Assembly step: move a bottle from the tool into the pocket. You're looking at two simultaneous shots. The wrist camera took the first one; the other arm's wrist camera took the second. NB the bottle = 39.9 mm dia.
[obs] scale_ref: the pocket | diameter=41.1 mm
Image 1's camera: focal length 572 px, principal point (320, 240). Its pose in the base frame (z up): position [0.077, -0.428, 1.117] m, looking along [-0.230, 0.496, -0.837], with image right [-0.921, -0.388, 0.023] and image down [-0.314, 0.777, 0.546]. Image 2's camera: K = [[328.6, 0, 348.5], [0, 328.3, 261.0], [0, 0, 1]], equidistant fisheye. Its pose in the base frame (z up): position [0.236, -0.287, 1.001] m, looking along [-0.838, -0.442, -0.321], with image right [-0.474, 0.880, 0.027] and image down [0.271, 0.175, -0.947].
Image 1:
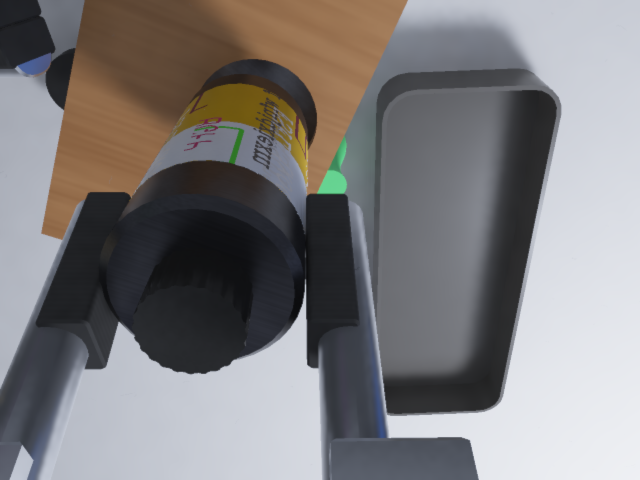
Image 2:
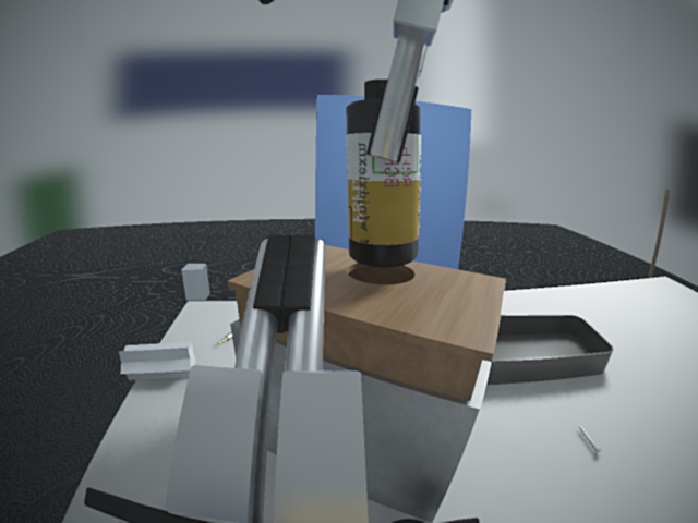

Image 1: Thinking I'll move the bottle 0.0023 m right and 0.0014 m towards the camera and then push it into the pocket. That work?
No. Swing the bottle's back end 2 degrees away from the camera, pivoting on its leading end. Then make that move, and slide it straight in.
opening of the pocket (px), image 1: (256, 120)
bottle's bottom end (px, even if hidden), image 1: (246, 134)
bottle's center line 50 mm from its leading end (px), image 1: (225, 205)
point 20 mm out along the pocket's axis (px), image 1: (251, 144)
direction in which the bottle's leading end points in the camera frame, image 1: [-0.01, -0.51, 0.86]
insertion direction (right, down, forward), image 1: [-0.02, -0.55, 0.84]
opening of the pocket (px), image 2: (380, 271)
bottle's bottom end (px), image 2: (383, 256)
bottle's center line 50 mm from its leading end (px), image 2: (383, 169)
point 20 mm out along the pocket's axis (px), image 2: (382, 239)
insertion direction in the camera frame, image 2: [-0.03, 0.95, 0.32]
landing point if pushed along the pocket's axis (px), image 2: (382, 273)
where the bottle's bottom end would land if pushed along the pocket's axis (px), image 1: (248, 122)
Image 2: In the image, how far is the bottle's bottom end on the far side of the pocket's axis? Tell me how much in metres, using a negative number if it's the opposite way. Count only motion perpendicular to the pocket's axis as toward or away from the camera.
-0.0026
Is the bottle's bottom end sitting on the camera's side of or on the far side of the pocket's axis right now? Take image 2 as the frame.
camera's side
